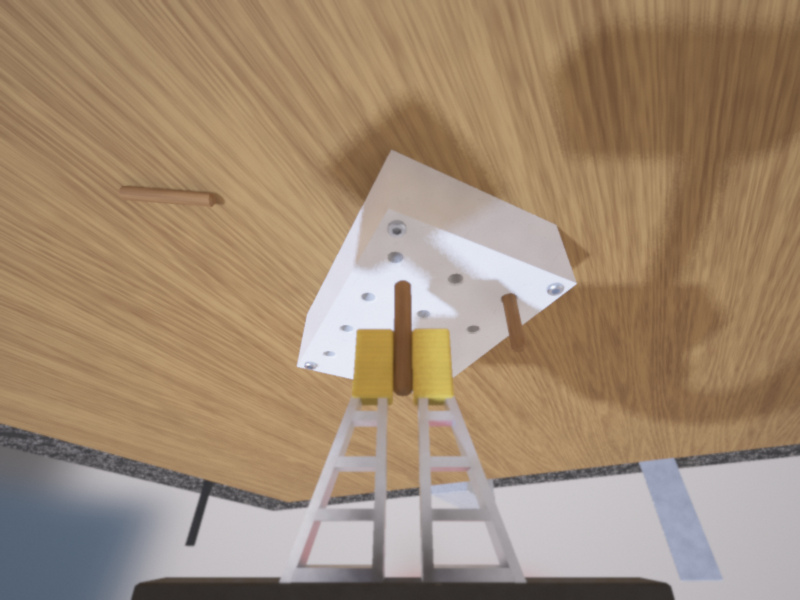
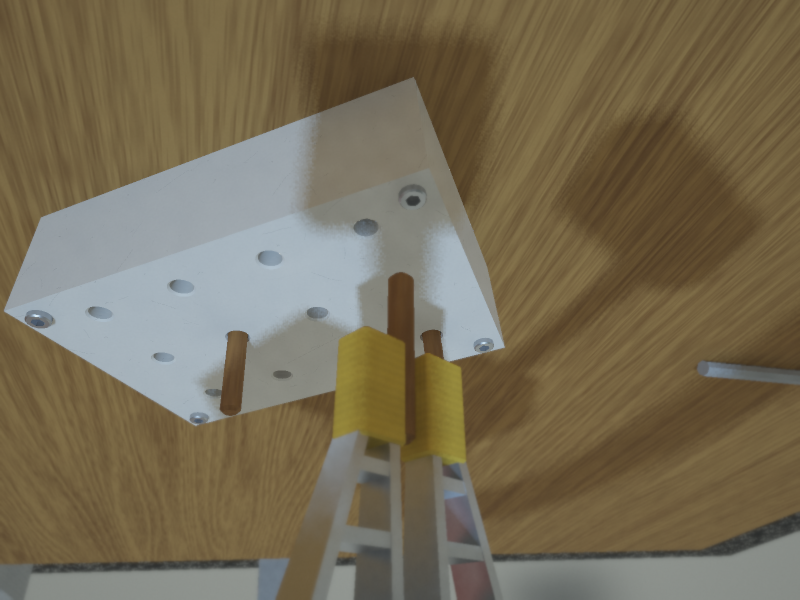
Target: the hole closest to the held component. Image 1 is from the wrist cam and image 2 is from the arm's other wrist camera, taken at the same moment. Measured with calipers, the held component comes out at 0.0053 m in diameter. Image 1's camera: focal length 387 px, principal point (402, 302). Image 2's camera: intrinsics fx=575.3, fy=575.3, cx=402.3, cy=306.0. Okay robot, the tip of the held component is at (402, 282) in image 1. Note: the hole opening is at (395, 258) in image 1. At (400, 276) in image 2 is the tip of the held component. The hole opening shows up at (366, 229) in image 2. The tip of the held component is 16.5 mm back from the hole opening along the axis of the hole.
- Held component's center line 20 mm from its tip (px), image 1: (402, 342)
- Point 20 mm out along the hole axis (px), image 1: (393, 304)
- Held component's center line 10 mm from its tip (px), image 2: (400, 319)
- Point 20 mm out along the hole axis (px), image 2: (370, 300)
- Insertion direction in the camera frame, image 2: [-0.08, -0.81, 0.59]
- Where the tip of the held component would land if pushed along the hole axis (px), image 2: (394, 218)
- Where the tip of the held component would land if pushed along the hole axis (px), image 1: (403, 244)

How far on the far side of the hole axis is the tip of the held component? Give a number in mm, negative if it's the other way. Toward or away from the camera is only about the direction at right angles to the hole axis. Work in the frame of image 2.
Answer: -3

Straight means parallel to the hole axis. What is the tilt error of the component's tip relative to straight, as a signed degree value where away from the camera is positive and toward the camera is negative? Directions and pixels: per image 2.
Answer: -6°

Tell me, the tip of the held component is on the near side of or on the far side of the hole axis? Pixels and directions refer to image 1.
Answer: Near side

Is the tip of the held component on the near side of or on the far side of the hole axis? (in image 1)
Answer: Near side
